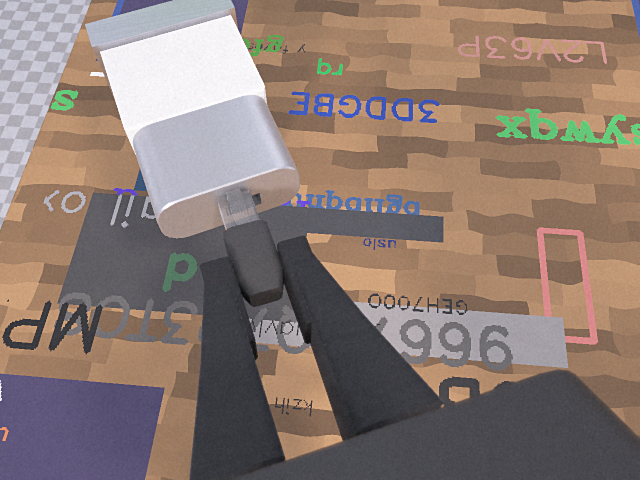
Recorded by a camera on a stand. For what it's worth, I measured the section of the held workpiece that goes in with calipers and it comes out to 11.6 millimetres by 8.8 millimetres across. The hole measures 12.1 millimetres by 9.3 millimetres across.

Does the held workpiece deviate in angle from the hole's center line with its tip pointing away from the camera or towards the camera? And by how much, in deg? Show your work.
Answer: If it were straight, the held workpiece would be seen about 56° from end-on
It's seen about 55° from end-on
Its back end leans 56 - 55 = 1° towards the camera, so its tip points away from the camera
=> Away, 1 degree
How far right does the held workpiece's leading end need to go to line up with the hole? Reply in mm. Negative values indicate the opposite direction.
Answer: 2.9
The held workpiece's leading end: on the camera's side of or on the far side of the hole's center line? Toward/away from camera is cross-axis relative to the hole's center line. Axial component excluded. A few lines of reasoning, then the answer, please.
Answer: Tip at [234, 199], hole at [244, 203]
Gap along the axis ≈ 0.4 mm
Pushed straight in, it lands at [233, 198]
Its miss has a component of 9.1 px towards the camera
Scale that way ≈ 1.58 px/mm
Offset = 9.1 / 1.58 = 5.8 mm
=> Camera's side
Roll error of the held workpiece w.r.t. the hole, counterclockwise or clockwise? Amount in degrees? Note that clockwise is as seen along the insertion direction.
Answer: Clockwise, 3 degrees
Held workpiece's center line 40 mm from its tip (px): [266, 296]
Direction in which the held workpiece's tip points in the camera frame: [-0.32, -0.82, 0.48]
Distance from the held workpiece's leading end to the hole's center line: 6.5 mm
